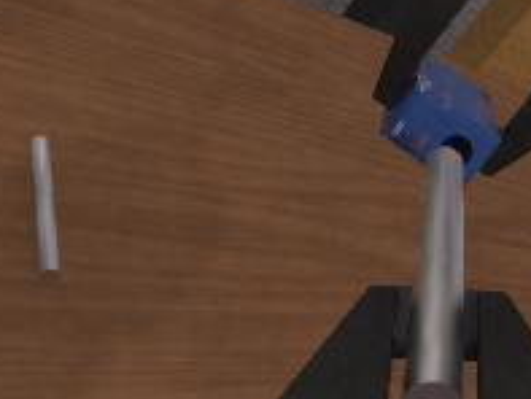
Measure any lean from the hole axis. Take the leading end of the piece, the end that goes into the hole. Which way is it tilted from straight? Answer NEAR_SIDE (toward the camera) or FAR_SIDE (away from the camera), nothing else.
NEAR_SIDE
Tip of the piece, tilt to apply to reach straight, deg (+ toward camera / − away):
-4°
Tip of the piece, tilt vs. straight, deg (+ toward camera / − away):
4°
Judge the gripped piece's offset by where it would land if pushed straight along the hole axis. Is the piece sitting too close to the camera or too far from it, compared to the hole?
Too close
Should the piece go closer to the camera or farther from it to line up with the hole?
Farther
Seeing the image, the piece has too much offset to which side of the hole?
The left
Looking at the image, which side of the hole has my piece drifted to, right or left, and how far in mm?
Left, 3.2 mm
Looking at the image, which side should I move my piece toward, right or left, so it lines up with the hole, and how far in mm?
Right, 3.2 mm
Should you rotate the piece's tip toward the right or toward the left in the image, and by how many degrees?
Toward the left, 2°
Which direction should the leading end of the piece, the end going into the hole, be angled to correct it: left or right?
left
